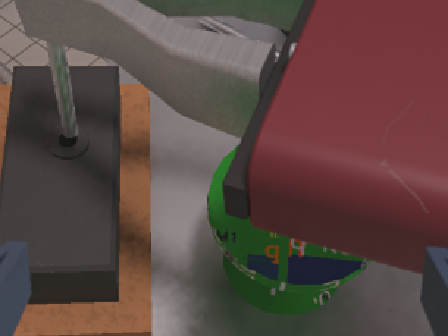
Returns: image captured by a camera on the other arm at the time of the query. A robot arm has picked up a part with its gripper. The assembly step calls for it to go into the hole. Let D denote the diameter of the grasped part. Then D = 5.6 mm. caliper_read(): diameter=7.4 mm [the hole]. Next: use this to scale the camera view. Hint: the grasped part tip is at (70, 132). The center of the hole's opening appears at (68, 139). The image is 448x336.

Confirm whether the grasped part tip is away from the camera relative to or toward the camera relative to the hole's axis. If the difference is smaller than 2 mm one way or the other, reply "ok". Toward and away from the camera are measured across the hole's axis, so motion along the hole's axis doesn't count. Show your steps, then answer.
Lower end at (70, 132), hole at (68, 139)
Gap along the axis ≈ 11.9 mm
Pushed straight in, it lands at (73, 151)
Its miss has a component of 12.4 px toward the camera
Scale that way ≈ 2.16 px/mm
Offset = 12.4 / 2.16 = 5.7 mm
Answer: Toward

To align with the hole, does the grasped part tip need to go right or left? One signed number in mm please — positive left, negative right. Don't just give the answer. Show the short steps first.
Lower end at (70, 132), hole at (68, 139)
Gap along the axis ≈ 11.9 mm
Pushed straight in, it lands at (73, 151)
Its miss has a component of 3.7 px right
Scale that way ≈ 2.72 px/mm
Offset = 3.7 / 2.72 = 1.4 mm
Answer: 1.4

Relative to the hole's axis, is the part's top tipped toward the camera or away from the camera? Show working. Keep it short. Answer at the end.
Lower end at (70, 132)
30 mm back along its center line: (59, 70)
If it were straight, that would be at (61, 78)
The difference has a component of 9.2 px away from the camera
At about 2.31 px/mm, that's 9.2 / 2.31 = 4.0 mm
Its top leans asin(4.0 / 30) = 8° that way, so its lower end points toward the camera
Answer: Away

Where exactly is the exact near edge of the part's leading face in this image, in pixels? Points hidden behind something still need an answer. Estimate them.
(71, 137)

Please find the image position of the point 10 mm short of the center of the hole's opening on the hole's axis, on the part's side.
(65, 123)

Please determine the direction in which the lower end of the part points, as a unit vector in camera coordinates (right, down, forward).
[-0.03, 0.66, 0.75]

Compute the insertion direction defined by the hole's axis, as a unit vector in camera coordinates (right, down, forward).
[-0.07, 0.56, 0.82]

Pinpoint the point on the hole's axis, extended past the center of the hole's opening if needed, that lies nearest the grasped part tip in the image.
(64, 120)
